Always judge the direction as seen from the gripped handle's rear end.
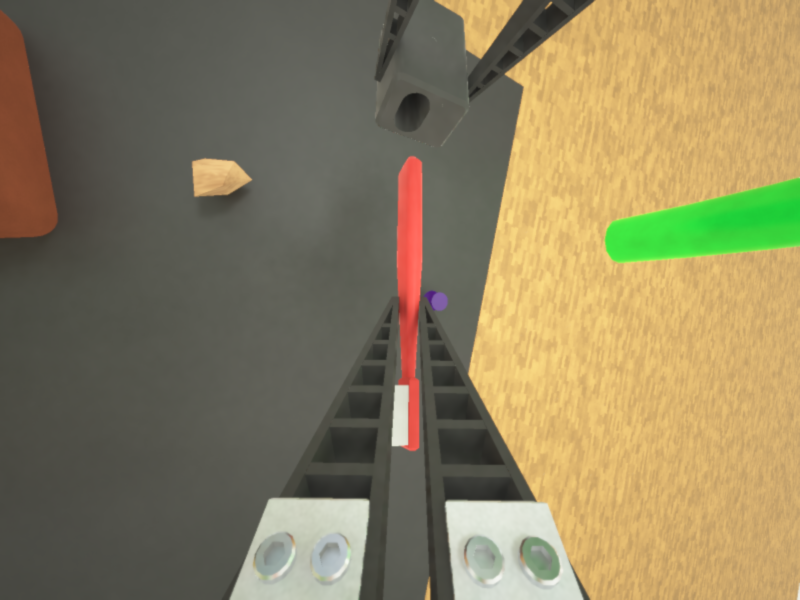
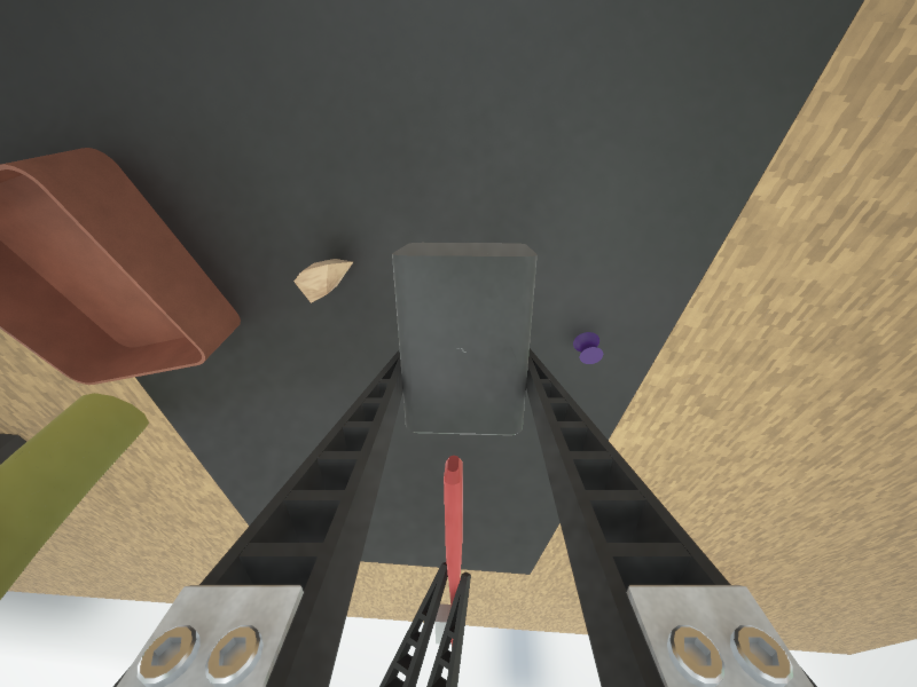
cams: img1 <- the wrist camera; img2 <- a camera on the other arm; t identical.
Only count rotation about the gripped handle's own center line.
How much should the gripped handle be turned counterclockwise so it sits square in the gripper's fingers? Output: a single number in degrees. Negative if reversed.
24.6

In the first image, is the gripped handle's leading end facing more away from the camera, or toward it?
away

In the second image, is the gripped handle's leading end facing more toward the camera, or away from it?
toward
